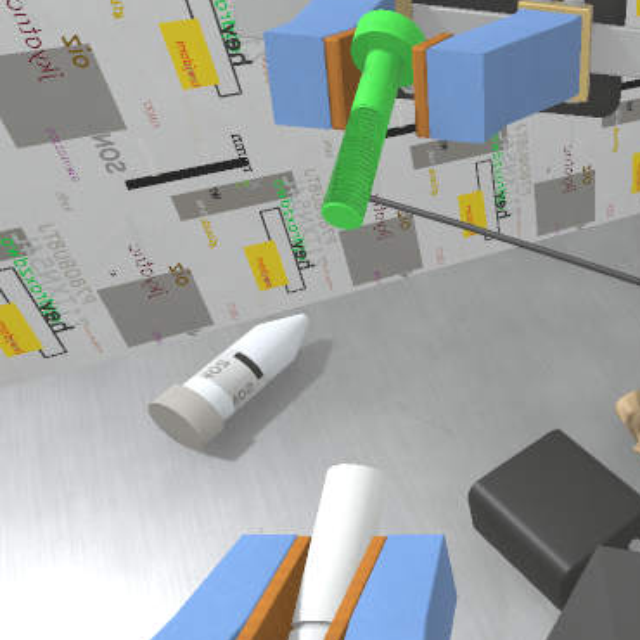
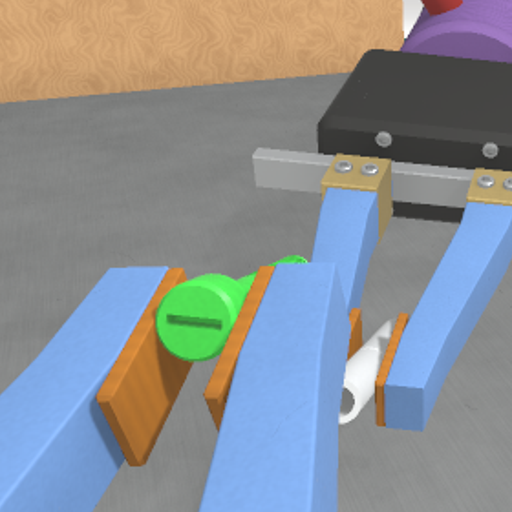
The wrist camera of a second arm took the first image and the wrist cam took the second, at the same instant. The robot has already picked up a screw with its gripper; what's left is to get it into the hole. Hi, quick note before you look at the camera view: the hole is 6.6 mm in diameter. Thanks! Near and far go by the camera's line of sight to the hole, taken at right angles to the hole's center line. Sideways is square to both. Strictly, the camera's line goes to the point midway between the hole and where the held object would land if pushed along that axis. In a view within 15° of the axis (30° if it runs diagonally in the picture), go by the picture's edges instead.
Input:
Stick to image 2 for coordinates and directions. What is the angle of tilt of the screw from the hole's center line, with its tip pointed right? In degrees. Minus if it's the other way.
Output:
1

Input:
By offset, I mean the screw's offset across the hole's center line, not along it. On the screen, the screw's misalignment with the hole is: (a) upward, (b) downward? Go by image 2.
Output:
(a) upward

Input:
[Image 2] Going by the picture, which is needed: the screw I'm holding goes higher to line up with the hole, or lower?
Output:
lower
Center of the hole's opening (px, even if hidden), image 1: [358, 475]
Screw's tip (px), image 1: [341, 217]
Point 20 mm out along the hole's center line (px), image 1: [380, 371]
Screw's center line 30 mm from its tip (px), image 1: [381, 77]
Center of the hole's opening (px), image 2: [339, 401]
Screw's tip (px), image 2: [294, 270]
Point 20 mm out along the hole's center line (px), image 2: [309, 435]
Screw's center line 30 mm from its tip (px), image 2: [224, 306]
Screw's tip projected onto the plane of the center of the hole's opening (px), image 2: [337, 248]
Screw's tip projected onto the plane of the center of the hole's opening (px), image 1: [298, 378]
